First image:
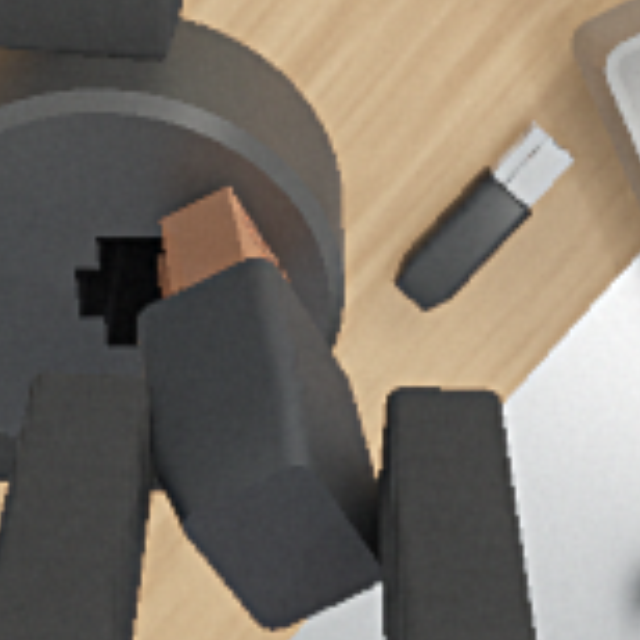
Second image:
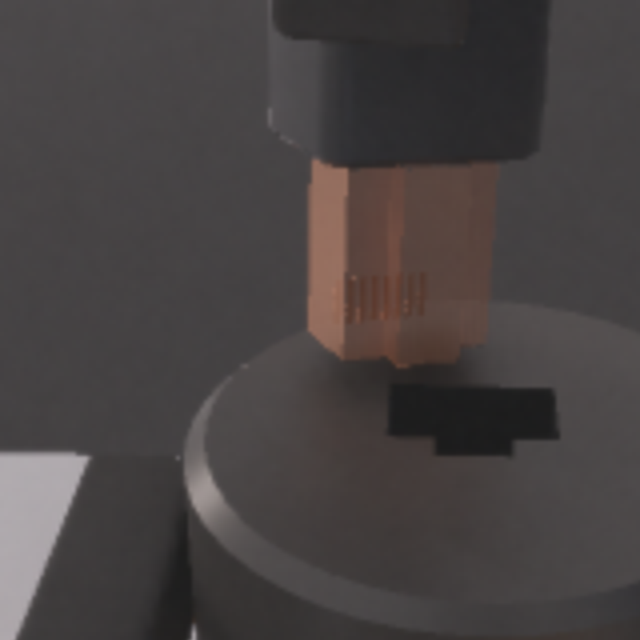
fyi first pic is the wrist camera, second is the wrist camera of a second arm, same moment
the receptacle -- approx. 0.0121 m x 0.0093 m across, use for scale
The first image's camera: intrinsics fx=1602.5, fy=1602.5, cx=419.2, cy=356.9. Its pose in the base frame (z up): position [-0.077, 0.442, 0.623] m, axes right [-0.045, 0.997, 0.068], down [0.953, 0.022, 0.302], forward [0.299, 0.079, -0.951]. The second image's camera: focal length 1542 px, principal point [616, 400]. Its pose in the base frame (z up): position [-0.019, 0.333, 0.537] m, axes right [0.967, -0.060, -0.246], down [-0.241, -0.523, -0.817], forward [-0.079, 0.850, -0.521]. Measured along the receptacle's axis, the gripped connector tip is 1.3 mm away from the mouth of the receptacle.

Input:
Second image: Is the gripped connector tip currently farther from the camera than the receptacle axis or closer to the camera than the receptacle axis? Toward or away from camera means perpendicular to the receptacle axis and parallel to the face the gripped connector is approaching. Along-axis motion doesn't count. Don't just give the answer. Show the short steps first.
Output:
The second image: tip at [397, 340], receptacle at [473, 411]
The first image: tip at [225, 249], receptacle at [141, 293]
Let g be the gap along the axis, d the offset away from the second image's camera, and s the offset to the right in the second image
s ≈ -5.7 mm
In the second image it looks 5.1 mm out along the axis: 0.85 g + 0.53 d + 0.02 s = 5.1
In the first image it looks 6.6 mm across the axis (right is positive): 0.98 d + 0.19 s = 6.6
Solving: g = 1.2 mm, d = 7.8 mm
Answer: farther
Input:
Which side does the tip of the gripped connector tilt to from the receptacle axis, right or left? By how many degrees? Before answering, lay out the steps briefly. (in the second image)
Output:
Tip at [397, 340]
20 mm back along its center line: [408, 75]
If it were straight, that would be at [401, 86]
The difference has a component of 5.8 px right
At about 14.5 px/mm, that's 5.8 / 14.5 = 0.4 mm
Its tail end leans asin(0.4 / 20) = 1° that way, so its tip points left
Answer: 1 degree left
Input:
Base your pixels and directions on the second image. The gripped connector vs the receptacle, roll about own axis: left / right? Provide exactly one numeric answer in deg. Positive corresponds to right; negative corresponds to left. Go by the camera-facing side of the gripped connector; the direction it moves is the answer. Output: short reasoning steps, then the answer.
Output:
Across its tip, its midline runs from [324, 348] to [466, 332]
Matched to the receptacle, that would run from [319, 336] to [474, 344]
So it's rolled about 26° right
Answer: +26
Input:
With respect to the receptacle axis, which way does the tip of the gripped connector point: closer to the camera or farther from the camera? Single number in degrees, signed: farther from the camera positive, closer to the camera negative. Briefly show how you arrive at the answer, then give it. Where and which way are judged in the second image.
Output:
If it were straight, the gripped connector would be seen about 61° from end-on
It's seen about 69° from end-on
Its tail end leans 69 - 61 = 8° farther from the camera, so its tip points closer to the camera
Answer: -8
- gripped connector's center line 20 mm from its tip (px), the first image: [253, 390]
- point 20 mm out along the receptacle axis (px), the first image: [119, 434]
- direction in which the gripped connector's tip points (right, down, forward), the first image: [-0.20, -0.61, 0.77]
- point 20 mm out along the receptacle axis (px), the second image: [485, 152]
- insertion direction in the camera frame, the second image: [-0.09, 0.85, 0.52]
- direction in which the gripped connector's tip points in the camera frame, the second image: [-0.09, 0.92, 0.38]
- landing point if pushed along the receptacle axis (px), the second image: [397, 355]
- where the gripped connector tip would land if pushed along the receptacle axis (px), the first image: [226, 241]
